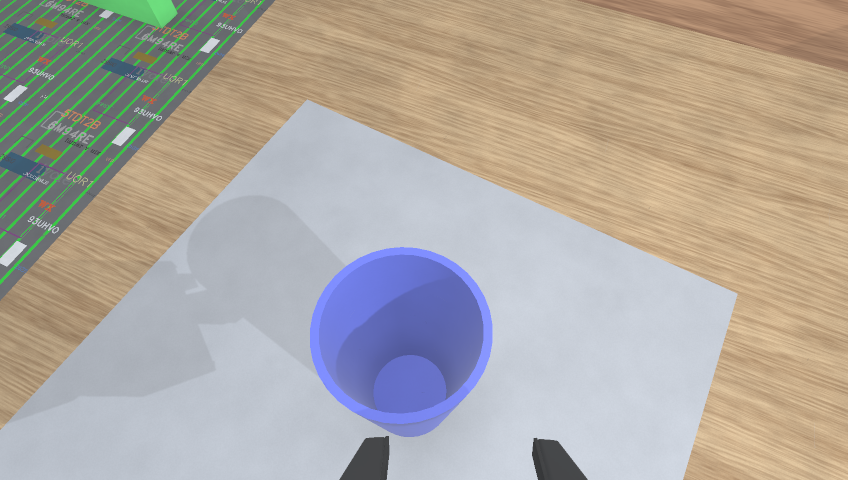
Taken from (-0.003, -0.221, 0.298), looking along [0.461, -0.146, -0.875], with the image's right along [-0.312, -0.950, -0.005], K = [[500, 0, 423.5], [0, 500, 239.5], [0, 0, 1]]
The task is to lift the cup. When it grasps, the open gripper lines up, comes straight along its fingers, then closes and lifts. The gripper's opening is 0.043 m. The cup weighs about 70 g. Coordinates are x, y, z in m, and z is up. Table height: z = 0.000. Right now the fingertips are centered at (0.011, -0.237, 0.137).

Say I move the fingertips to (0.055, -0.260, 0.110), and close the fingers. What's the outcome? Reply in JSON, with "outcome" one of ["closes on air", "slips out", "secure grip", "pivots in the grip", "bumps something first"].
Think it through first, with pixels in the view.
Open fingertips: (420, 319) and (530, 320)
Their height above the table: 0.110 m
Way in: clear.
The fingers overlap it by 0.010 m from their tips.
Width at the pads: 0.004 m
Once gripped, the pads press on it about 5° from head-on.
Weight: about 70 g
Center of mass: (406, 367)
The pads can hold that.
Answer: {"outcome": "secure grip"}
